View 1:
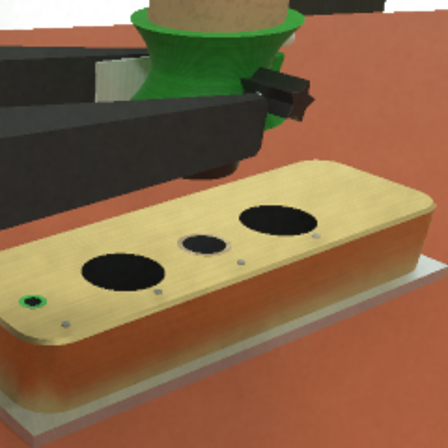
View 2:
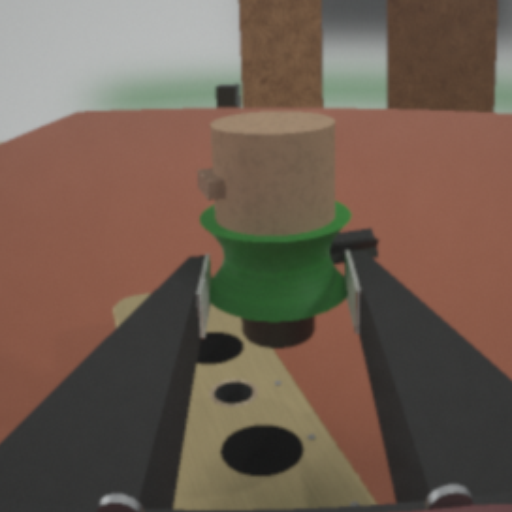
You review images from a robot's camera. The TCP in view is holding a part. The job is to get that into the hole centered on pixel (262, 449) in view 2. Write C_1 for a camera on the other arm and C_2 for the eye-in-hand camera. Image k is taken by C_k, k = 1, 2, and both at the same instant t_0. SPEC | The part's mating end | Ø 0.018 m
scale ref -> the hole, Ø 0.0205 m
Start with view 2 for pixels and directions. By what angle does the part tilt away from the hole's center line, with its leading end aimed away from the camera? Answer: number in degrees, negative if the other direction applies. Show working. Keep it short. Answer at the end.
If it were straight, the part would be seen about 61° from end-on
It's seen about 61° from end-on
Its back end leans 61 - 61 = 0°
Final answer: 0
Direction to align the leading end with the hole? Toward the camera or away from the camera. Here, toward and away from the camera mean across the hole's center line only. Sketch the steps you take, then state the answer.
View 2: leading end at [278, 330], hole at [262, 449]
View 1: leading end at [197, 166], hole at [122, 271]
Let g be the gap along the axis, d the offset away from view 2's camera, and s the offset to the right in view 2
s ≈ 5.2 mm
In view 2 it looks 28.7 mm out along the axis: 0.77 g + 0.64 d - 0.01 s = 28.7
In view 1 it looks 14.6 mm across the axis (right is positive): 0.92 d + 0.4 s = 14.6
Solving: g = 26.0 mm, d = 13.6 mm
Final answer: Toward
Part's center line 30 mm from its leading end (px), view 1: [215, 17]
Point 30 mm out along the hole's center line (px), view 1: [132, 148]
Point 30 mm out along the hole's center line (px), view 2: [257, 346]
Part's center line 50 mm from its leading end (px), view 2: [272, 128]
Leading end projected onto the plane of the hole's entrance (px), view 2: [281, 415]
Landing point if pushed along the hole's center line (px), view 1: [183, 272]
